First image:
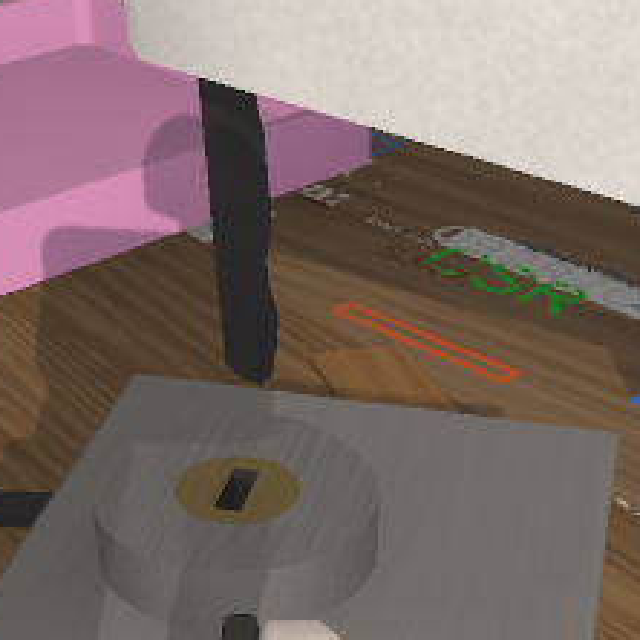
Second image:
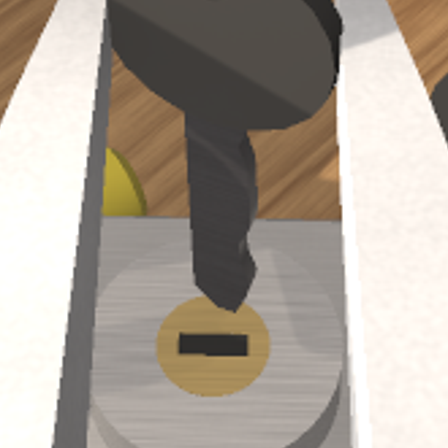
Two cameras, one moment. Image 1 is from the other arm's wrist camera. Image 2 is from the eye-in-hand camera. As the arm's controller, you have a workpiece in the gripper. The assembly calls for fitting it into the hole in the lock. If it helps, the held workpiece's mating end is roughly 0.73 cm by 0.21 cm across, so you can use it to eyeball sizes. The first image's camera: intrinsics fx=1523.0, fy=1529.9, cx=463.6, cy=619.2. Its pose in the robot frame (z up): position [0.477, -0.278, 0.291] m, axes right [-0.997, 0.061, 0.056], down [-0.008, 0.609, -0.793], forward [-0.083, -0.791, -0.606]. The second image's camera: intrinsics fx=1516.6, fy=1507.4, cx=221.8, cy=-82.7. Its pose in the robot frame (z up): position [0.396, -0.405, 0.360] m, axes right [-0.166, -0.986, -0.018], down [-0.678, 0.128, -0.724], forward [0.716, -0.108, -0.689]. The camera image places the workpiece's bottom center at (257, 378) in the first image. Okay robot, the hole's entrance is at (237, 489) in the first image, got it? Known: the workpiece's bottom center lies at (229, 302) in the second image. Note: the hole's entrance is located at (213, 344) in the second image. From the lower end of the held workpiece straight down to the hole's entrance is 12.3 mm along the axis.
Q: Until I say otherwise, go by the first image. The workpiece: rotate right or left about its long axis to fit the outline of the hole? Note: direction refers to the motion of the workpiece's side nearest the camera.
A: right
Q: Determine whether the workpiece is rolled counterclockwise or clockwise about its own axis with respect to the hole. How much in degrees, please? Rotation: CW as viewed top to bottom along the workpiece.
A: clockwise, 20.0 degrees
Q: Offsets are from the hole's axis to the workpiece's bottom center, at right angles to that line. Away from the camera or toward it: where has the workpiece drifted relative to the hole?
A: Away from it
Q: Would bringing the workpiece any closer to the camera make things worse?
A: No
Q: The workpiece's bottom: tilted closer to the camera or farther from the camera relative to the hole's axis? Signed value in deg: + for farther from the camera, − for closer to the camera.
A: -0.4
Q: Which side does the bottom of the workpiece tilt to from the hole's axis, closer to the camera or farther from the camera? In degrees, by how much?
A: closer, 0.4 degrees
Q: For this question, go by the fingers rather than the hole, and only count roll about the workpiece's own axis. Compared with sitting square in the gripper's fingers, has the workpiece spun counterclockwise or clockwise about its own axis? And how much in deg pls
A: clockwise, 21.4 degrees
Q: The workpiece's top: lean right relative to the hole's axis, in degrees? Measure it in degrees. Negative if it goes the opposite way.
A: -2.8
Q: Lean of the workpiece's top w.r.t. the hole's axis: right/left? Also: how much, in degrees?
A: left, 2.8 degrees
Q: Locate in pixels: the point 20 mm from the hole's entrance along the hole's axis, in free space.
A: (230, 317)
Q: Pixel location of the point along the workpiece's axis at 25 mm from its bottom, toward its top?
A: (237, 137)
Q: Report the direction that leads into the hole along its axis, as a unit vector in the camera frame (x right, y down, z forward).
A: [-0.06, 0.79, 0.61]
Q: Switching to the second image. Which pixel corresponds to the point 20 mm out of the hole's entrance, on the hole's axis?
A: (208, 246)
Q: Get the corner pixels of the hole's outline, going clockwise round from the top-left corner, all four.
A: (178, 332), (248, 334), (247, 356), (177, 355)
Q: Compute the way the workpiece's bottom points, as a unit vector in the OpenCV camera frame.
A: [0.02, 0.76, 0.65]
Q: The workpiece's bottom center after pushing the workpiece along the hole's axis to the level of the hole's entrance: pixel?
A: (231, 360)
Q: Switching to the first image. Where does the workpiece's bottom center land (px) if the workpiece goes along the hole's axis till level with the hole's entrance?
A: (260, 480)
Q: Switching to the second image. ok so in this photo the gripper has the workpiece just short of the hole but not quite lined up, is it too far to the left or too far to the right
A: too far to the right
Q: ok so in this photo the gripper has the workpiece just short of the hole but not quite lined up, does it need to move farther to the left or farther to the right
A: farther to the left
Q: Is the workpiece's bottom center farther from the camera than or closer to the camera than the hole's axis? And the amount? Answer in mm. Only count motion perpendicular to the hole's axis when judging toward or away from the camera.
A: closer, 2.1 mm
